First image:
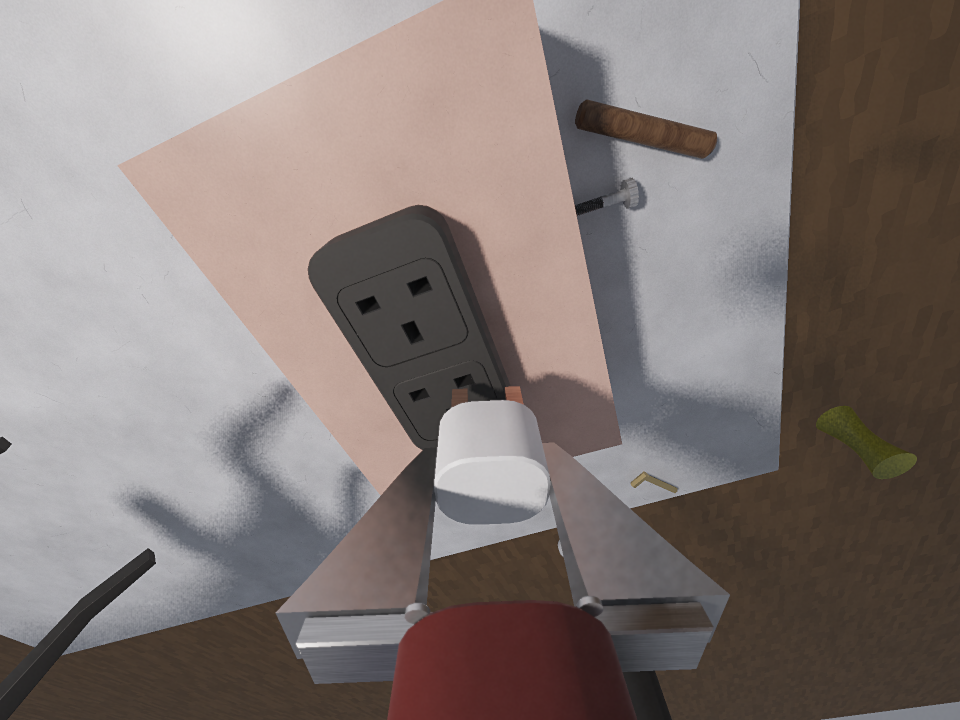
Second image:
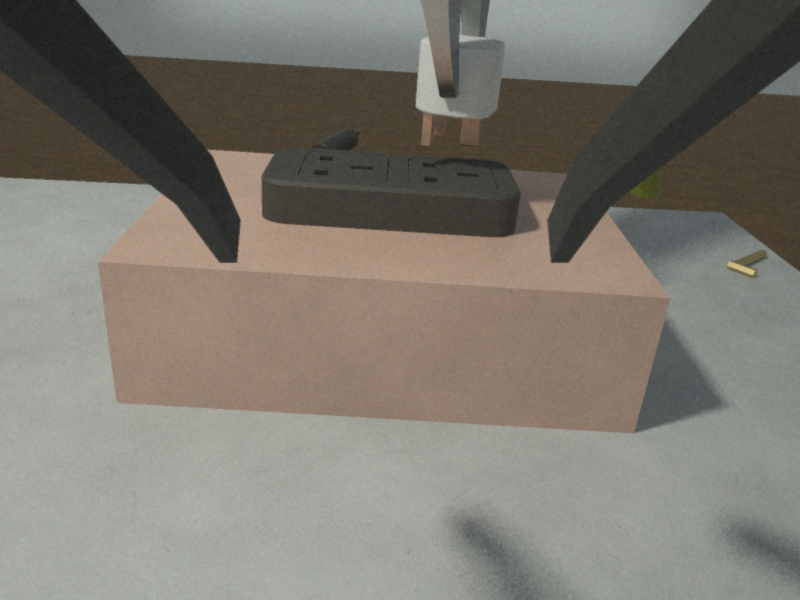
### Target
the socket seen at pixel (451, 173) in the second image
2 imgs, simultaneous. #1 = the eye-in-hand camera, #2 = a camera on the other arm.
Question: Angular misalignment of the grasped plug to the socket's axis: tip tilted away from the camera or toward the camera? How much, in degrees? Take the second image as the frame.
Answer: 0 degrees
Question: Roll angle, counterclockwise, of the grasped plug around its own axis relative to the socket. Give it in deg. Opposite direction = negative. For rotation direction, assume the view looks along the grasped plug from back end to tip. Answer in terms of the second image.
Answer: -18
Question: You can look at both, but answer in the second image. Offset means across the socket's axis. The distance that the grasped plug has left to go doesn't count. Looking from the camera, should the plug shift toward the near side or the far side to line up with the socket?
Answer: Near side
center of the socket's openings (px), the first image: (449, 403)
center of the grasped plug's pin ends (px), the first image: (486, 408)
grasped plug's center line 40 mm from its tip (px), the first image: (491, 482)
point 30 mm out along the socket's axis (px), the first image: (446, 451)
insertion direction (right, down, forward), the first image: [-0.02, -0.55, 0.84]
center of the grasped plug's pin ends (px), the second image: (453, 142)
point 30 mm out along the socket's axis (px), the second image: (458, 105)
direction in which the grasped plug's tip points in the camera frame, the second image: [-0.07, 0.89, 0.45]
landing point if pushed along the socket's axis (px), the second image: (451, 162)
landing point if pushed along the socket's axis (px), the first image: (485, 394)
